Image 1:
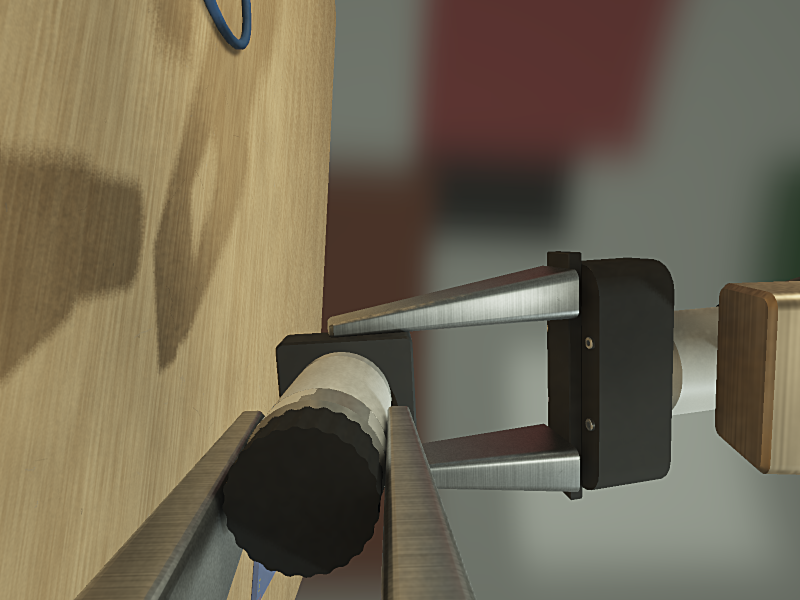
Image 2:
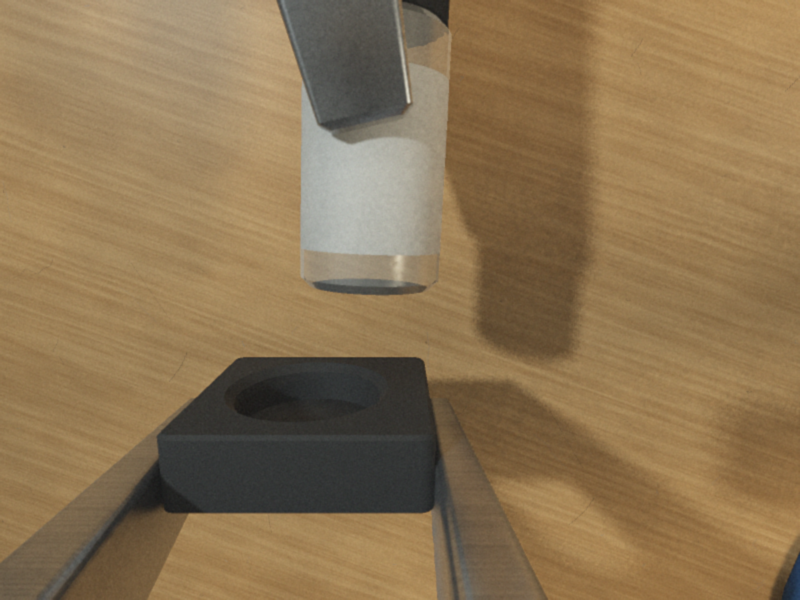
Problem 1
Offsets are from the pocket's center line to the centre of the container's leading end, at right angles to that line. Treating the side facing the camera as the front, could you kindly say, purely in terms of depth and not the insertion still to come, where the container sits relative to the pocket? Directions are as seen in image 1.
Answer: In front of it
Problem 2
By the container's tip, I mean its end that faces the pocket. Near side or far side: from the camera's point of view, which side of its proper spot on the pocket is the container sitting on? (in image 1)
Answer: Near side
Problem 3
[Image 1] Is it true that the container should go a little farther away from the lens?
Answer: Yes
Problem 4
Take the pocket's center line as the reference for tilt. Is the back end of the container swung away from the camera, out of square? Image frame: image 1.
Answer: No
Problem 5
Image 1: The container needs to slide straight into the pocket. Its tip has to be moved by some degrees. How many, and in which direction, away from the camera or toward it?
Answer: 2 degrees, toward the camera.
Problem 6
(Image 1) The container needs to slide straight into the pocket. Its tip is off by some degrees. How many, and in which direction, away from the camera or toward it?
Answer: 2 degrees, away from the camera.
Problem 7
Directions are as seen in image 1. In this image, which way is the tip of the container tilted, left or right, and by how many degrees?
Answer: Right, 2 degrees
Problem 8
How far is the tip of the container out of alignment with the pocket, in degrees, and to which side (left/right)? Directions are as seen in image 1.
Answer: 2 degrees, right
